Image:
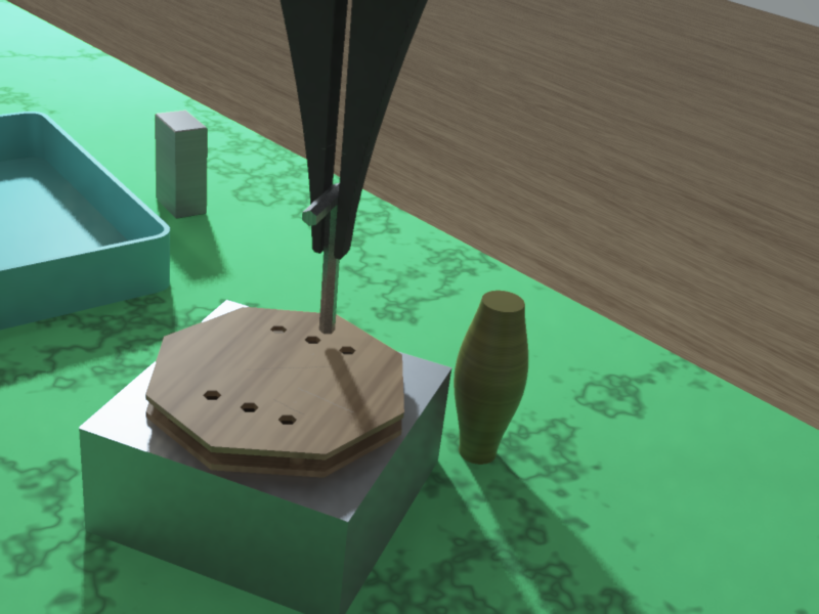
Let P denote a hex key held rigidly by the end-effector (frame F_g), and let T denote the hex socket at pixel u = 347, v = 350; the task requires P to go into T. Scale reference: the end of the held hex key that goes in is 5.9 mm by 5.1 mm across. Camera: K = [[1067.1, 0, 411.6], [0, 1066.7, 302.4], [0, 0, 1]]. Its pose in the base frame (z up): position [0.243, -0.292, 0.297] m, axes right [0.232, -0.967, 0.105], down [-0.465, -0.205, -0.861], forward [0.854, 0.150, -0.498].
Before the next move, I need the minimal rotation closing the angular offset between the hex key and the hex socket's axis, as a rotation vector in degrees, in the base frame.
[0, 3, 0]
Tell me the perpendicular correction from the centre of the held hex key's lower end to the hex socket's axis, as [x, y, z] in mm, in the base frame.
[-3.9, -9.3, 0.0]
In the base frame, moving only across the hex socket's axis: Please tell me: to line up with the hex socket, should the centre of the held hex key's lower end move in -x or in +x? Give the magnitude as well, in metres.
-x, 0.0039 m
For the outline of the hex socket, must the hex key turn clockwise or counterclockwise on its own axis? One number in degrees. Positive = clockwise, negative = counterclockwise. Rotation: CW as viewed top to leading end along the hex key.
-1
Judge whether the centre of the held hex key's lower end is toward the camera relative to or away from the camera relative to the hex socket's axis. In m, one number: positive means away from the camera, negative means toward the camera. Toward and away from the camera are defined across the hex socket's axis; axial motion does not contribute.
+0.0061
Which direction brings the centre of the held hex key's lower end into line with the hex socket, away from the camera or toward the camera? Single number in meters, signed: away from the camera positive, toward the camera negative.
-0.0061
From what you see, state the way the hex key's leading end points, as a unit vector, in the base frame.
[0.06, 0.00, -1.00]
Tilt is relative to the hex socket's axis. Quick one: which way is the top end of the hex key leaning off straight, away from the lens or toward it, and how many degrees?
Toward the lens, 3°
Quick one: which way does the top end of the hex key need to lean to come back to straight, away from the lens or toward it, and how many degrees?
Away from the lens, 3°
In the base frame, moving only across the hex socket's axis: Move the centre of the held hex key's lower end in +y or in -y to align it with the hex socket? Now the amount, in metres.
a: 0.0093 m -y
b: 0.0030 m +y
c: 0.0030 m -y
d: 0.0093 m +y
a
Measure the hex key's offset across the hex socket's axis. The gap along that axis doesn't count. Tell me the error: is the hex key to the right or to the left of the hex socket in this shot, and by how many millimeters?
To the left, 8.0 millimeters
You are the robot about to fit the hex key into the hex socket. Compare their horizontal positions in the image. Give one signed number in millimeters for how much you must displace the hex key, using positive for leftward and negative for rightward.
-8.0 mm
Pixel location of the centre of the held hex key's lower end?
[326, 330]
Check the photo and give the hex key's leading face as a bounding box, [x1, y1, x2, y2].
[319, 326, 334, 334]
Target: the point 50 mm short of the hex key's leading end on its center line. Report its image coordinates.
[334, 210]
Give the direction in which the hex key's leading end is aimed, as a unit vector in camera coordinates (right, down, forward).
[-0.09, 0.83, 0.55]
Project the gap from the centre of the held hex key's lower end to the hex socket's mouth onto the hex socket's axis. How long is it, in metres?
0.0039 m
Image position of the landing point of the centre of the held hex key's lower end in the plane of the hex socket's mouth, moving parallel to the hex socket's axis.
[326, 339]
